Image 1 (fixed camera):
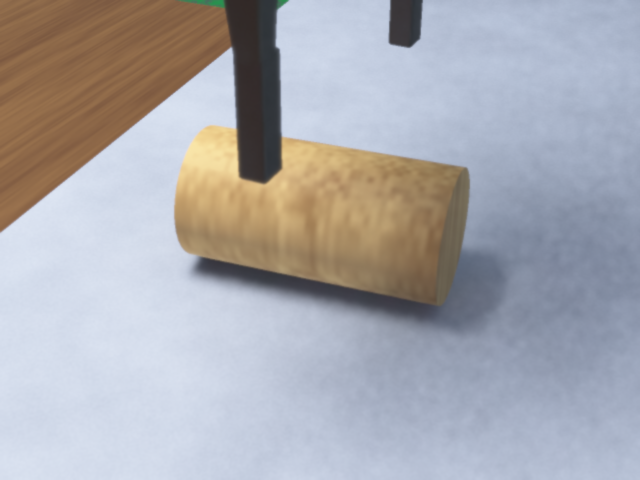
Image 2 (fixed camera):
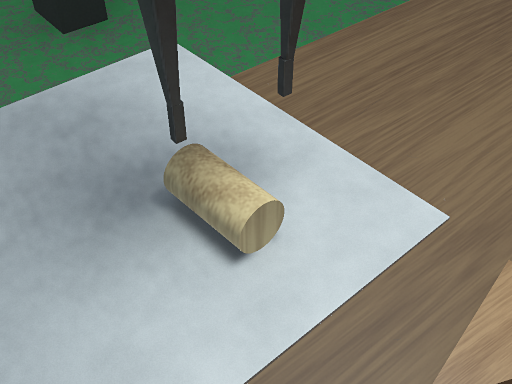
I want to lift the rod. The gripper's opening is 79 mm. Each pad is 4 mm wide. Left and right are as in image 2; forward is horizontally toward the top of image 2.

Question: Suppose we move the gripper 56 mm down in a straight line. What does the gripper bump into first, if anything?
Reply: The rod
